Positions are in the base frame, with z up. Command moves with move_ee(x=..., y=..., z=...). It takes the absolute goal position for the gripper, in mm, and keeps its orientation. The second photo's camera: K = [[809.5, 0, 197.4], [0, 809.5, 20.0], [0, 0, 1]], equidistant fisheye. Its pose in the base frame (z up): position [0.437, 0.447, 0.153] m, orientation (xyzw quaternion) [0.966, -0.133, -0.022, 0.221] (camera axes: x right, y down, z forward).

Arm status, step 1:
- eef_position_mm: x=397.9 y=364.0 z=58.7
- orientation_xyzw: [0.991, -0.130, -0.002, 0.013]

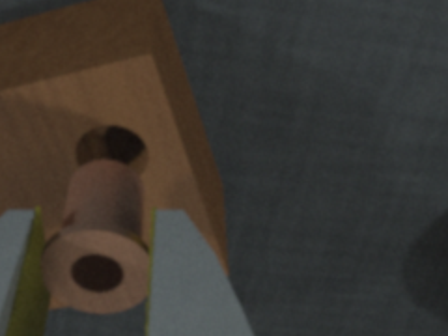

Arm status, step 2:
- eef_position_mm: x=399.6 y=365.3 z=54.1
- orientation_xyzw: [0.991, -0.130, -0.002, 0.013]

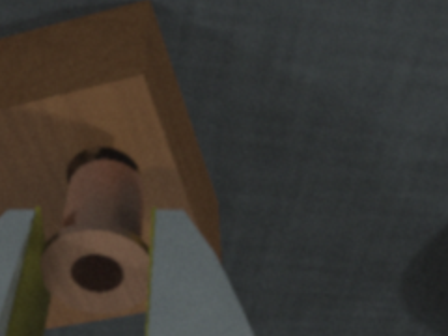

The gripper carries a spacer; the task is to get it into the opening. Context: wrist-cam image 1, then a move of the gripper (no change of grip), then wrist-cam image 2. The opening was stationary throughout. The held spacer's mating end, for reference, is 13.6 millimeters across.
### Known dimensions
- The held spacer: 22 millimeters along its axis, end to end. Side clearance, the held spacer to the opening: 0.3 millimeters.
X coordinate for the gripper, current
399.6 mm
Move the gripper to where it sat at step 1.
move_ee(x=397.9, y=364.0, z=58.7)
